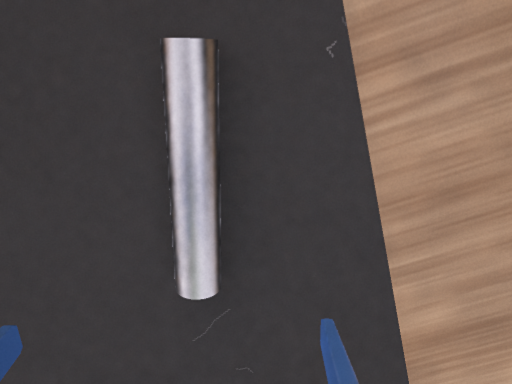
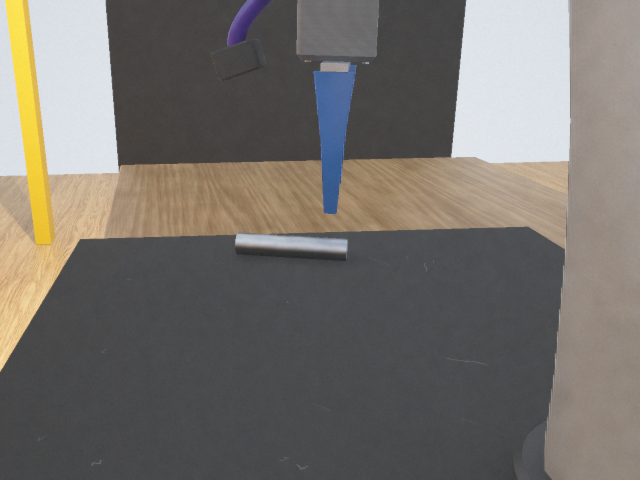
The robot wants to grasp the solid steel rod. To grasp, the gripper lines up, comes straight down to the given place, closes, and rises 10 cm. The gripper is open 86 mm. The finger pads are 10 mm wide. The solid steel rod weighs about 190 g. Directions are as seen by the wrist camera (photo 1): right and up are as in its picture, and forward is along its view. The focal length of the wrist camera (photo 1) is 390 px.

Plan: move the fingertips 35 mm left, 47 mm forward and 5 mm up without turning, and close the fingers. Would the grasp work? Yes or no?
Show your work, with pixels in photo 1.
Open fingertips: [4, 281] and [215, 276]
Their height above the table: 8 mm
Way in: a finger hits the solid steel rod at [212, 279].
Answer: No

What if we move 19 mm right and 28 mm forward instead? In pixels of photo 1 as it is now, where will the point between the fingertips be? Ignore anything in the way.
[239, 305]

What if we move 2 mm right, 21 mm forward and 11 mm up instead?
[187, 279]

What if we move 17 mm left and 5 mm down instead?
[109, 350]
